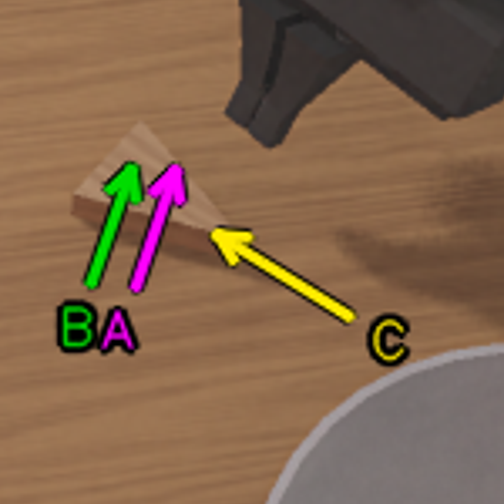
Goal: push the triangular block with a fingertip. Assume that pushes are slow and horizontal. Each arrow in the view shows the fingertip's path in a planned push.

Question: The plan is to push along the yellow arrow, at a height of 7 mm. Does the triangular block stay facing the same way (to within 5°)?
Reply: Yes.
